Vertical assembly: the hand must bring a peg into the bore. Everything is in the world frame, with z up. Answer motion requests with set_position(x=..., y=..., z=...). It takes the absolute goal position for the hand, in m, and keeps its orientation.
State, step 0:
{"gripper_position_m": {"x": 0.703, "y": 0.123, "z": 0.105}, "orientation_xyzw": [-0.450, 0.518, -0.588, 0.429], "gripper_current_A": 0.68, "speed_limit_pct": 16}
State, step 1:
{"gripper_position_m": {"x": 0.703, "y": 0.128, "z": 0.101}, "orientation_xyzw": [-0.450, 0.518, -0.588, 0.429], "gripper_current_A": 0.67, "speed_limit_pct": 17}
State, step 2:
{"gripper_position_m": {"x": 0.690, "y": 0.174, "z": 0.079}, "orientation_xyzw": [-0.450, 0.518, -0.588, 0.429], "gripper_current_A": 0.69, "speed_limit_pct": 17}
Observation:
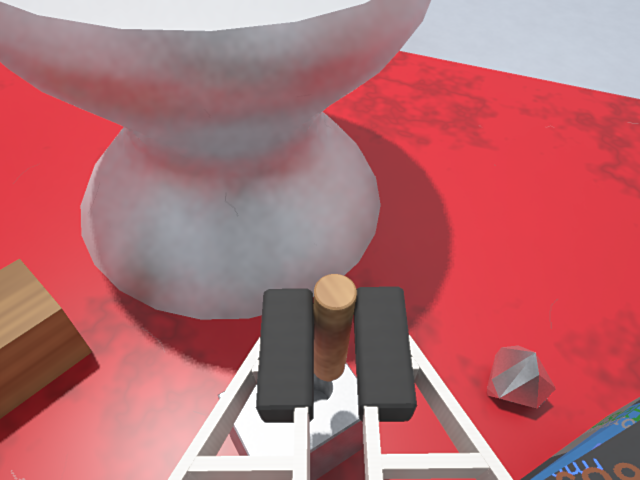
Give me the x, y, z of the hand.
{"x": 0.690, "y": 0.174, "z": 0.079}

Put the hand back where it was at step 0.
set_position(x=0.703, y=0.123, z=0.105)

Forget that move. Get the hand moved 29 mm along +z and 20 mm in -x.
set_position(x=0.670, y=0.174, z=0.108)
